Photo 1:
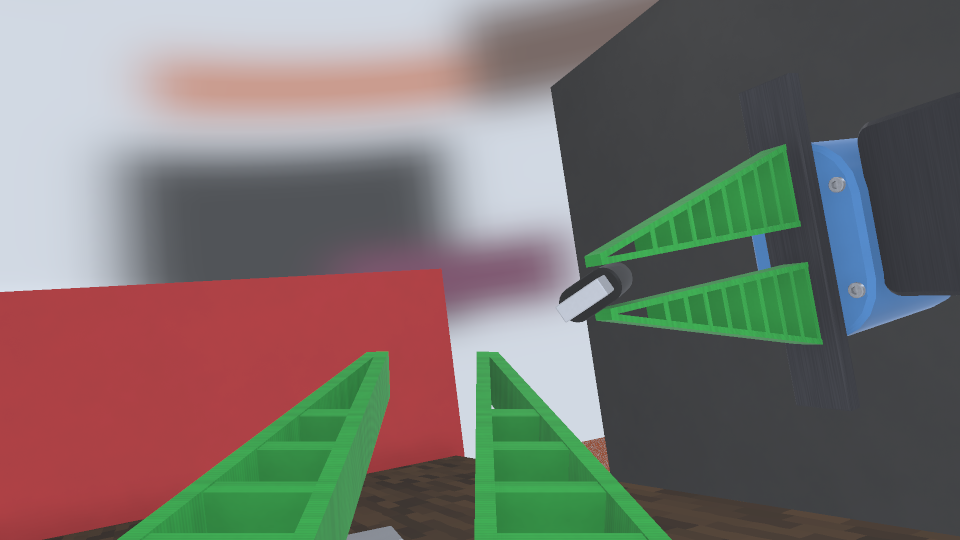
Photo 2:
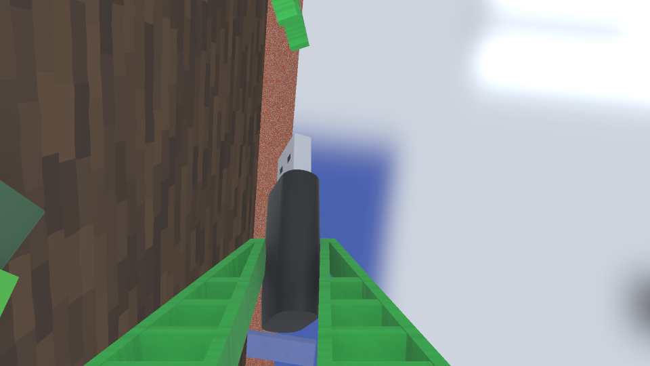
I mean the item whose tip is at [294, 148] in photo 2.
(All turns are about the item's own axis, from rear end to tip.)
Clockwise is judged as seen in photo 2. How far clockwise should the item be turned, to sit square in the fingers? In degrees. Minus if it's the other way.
-25

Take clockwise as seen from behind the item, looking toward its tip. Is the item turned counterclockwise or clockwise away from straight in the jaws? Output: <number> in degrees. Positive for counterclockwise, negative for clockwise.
-25

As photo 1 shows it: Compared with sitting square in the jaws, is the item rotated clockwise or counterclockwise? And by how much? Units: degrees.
25° counterclockwise
